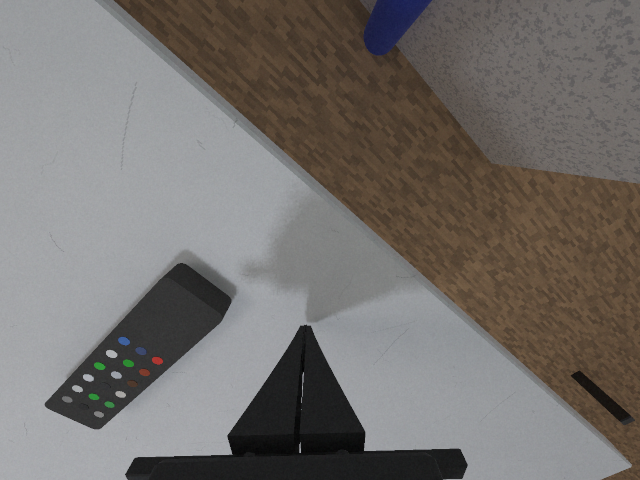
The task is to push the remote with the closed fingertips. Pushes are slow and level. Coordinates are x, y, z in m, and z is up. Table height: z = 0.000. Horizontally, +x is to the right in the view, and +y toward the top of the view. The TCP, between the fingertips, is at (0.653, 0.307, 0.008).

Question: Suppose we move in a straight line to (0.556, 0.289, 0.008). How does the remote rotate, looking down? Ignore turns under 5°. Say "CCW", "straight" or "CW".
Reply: CCW

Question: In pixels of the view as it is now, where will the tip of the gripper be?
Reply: (168, 351)

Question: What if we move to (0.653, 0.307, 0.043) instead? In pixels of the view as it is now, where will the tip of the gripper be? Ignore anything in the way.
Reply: (303, 377)

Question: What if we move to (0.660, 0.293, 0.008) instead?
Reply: (315, 345)
